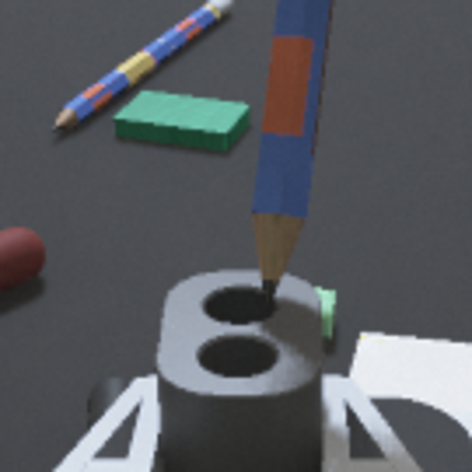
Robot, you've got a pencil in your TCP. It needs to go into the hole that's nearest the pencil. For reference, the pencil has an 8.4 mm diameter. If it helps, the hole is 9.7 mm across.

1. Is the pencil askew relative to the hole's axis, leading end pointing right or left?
left
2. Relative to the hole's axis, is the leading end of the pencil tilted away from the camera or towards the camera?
towards
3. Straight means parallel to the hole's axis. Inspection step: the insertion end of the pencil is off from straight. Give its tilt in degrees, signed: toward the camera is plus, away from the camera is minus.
32°
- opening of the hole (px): [240, 304]
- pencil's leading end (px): [268, 302]
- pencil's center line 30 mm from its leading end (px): [296, 76]
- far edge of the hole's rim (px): [240, 286]
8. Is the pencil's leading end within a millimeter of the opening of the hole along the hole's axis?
yes
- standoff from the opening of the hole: 0.4 mm
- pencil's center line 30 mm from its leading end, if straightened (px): [266, 84]
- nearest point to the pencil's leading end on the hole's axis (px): [240, 302]
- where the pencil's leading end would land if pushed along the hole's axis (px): [268, 304]
